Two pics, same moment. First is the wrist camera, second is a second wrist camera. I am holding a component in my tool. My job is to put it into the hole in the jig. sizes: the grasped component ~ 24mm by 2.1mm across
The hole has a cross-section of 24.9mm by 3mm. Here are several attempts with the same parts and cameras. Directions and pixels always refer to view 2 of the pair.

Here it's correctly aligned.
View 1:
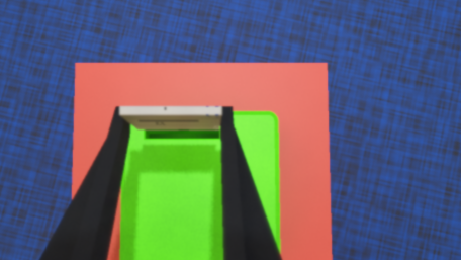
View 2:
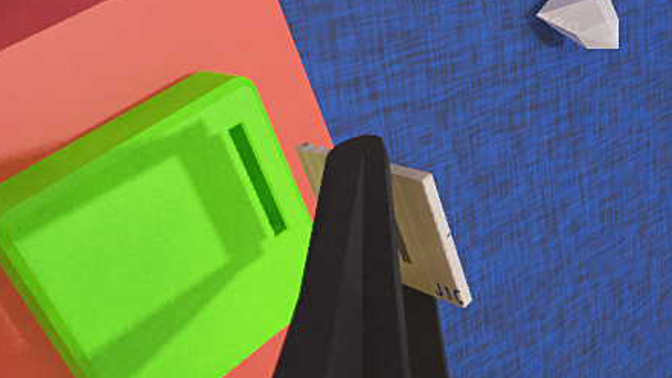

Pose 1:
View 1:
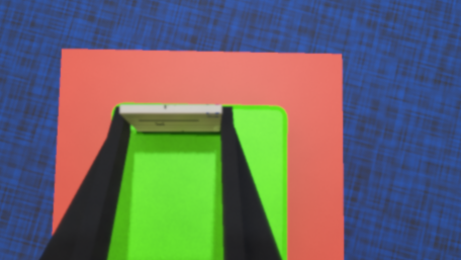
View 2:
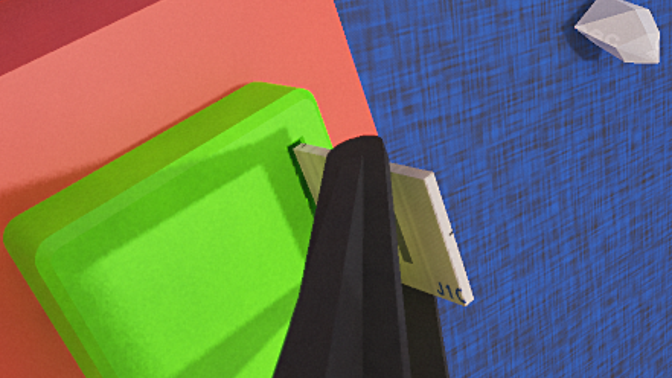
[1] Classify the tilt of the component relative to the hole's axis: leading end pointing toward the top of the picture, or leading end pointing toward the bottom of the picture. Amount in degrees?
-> 1° down
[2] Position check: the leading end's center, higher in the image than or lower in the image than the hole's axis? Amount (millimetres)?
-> 0.3 mm higher
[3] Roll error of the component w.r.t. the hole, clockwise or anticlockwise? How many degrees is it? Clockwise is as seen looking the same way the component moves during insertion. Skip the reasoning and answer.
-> 1° anticlockwise
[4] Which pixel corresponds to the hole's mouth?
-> (318, 204)

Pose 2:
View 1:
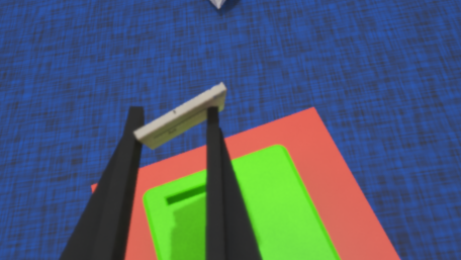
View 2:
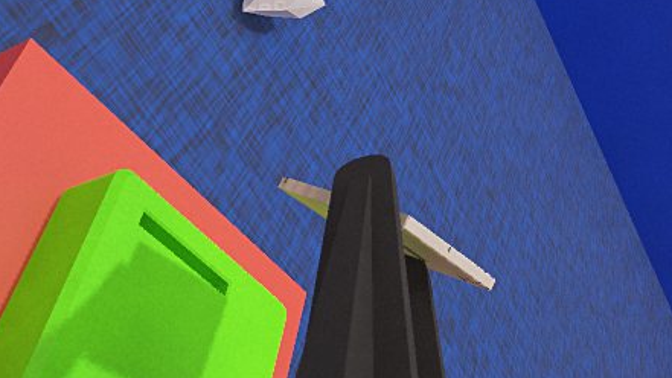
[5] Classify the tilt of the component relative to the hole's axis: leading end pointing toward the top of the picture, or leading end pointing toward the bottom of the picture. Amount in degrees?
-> 21° up
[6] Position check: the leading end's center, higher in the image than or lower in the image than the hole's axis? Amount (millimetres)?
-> 0.6 mm higher
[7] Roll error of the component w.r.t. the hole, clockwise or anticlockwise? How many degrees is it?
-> 10° anticlockwise
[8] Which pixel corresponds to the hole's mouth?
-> (188, 255)

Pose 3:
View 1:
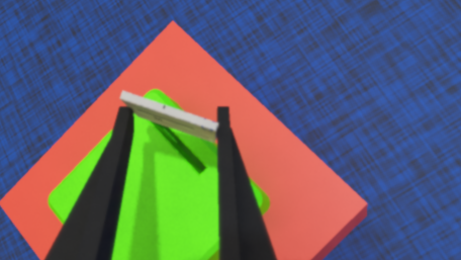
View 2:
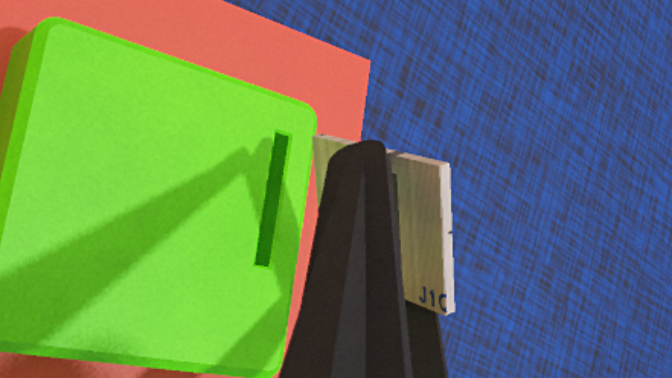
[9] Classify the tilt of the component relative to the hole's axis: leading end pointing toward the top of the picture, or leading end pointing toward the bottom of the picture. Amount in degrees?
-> 17° up
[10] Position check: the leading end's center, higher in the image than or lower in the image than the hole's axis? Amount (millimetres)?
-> 1.7 mm lower
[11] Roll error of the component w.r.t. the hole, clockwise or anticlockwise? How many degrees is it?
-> 27° anticlockwise
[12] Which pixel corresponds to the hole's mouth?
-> (273, 198)

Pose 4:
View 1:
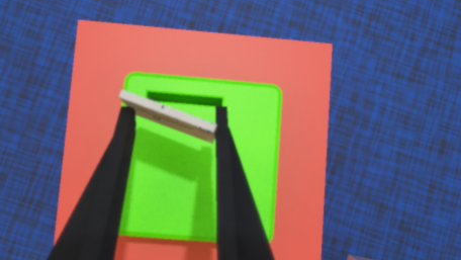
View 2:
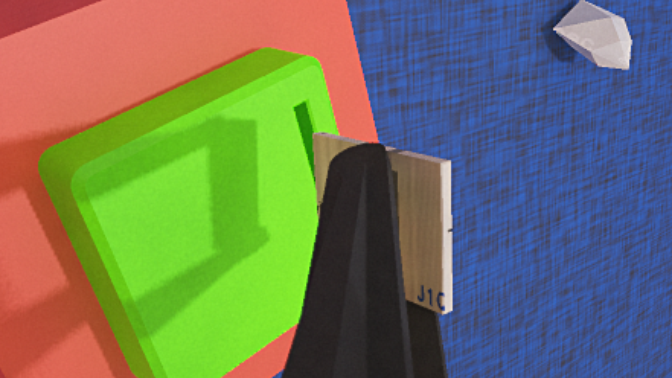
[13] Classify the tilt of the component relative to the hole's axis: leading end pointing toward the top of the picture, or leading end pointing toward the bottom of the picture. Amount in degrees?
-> 3° down
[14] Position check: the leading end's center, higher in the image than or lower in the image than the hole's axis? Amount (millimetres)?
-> 6.3 mm lower
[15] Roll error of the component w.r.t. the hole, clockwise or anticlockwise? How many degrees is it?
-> 16° clockwise
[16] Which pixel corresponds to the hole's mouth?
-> (316, 161)
